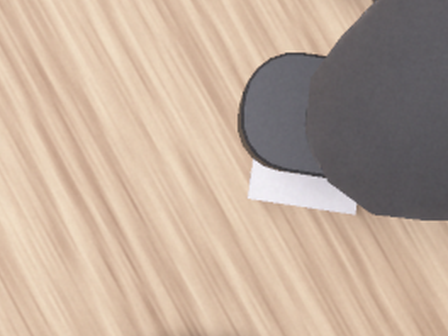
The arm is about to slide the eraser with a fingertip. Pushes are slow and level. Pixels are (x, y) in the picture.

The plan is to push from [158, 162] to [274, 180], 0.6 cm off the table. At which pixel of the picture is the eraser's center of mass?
[303, 184]

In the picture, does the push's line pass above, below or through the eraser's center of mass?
Through it

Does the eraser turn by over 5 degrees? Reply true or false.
false
